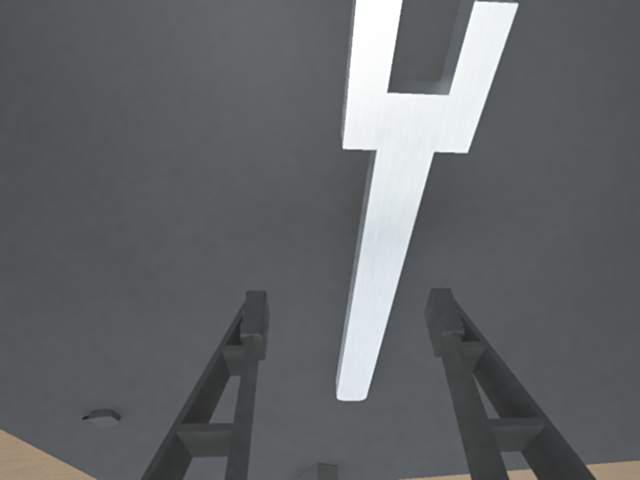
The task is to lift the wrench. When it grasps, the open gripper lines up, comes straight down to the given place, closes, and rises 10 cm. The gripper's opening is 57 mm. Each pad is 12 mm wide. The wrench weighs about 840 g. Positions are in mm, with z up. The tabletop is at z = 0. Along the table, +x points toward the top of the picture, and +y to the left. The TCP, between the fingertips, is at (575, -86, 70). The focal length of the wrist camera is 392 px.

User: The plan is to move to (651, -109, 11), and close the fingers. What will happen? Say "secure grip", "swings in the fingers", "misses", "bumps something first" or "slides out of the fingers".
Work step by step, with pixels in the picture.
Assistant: Open fingertips: (328, 22) and (496, 20)
Their height above the table: 11 mm
Way in: a finger hits the wrench at (507, 3).
Answer: bumps something first
